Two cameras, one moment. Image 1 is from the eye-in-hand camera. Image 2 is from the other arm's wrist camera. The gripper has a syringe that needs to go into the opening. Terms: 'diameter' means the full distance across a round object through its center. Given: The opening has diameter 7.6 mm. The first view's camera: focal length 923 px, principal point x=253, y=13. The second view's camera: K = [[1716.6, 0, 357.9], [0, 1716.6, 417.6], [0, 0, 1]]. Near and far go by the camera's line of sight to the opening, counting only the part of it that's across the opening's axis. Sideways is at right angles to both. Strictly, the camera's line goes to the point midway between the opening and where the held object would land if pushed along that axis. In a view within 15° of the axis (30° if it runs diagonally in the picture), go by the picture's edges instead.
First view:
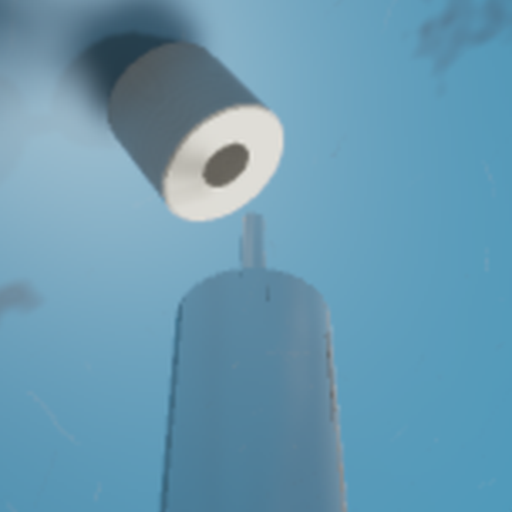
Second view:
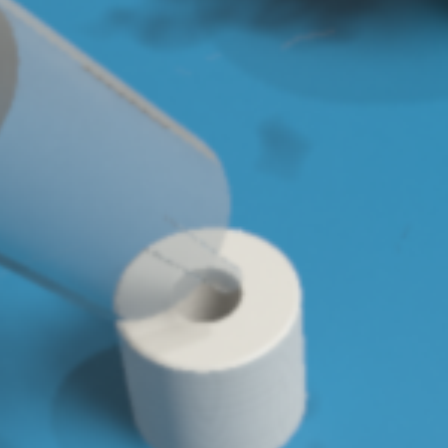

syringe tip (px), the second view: x=230, y=279
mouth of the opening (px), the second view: x=206, y=295
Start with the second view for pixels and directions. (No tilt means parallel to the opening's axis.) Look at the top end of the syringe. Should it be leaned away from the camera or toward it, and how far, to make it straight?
Away from the camera, 18 degrees
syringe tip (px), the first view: x=253, y=220
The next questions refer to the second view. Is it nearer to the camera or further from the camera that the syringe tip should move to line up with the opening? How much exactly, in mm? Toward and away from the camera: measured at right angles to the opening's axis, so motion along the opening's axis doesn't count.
4.1 mm further
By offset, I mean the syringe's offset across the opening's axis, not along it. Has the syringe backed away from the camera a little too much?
No
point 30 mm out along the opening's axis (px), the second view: x=180, y=82
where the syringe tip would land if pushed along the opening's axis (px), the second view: x=234, y=322
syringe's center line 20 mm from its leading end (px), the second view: x=122, y=212
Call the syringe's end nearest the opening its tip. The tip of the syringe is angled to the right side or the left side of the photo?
It is angled to the right side.
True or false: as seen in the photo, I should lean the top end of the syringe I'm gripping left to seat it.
False
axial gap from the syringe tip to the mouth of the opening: 6.9 mm
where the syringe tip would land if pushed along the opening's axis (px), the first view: x=227, y=190
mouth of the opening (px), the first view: x=226, y=165
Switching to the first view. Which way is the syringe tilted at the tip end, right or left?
Right
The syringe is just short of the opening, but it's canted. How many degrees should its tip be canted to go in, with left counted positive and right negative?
+28°
